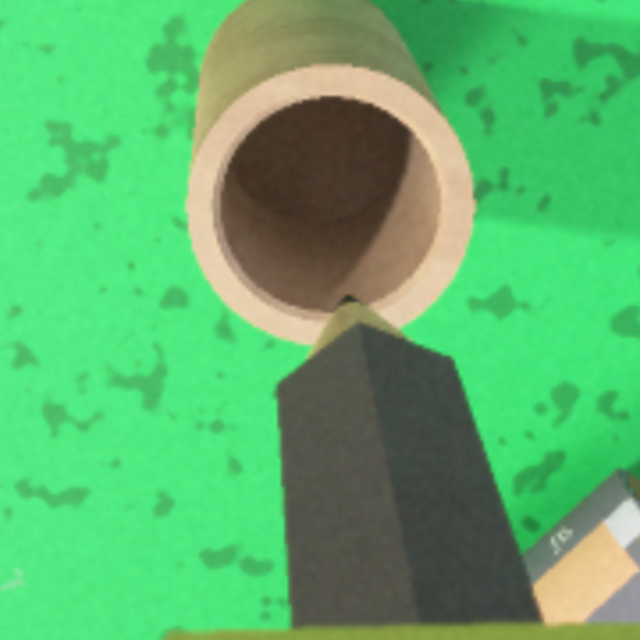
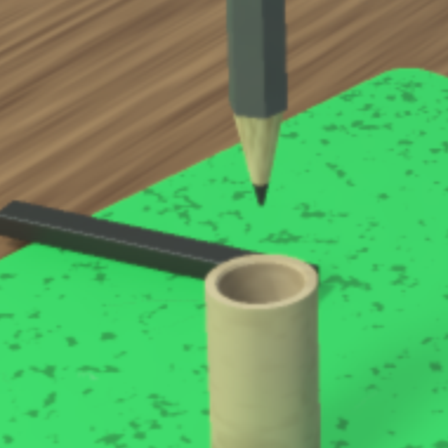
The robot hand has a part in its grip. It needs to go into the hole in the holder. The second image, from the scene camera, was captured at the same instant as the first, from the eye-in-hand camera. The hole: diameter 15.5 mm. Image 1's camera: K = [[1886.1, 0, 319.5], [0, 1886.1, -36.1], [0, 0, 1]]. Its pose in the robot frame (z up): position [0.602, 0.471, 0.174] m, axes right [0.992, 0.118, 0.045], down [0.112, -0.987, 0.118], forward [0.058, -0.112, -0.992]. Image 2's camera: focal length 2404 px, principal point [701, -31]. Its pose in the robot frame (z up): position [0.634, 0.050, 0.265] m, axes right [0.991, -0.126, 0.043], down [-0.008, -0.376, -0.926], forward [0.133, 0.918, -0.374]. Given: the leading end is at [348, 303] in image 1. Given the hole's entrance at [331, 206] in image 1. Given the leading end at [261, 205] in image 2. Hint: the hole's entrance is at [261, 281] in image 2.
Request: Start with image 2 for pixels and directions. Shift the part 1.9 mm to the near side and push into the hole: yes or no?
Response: No. That move goes the wrong way. Move the part 1.9 mm to the far side. Then push it straight in.
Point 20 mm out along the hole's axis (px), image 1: [348, 289]
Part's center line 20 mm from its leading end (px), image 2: [258, 104]
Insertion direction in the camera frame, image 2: [-0.04, 0.93, 0.37]
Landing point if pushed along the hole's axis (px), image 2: [263, 286]
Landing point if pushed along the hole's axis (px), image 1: [334, 233]
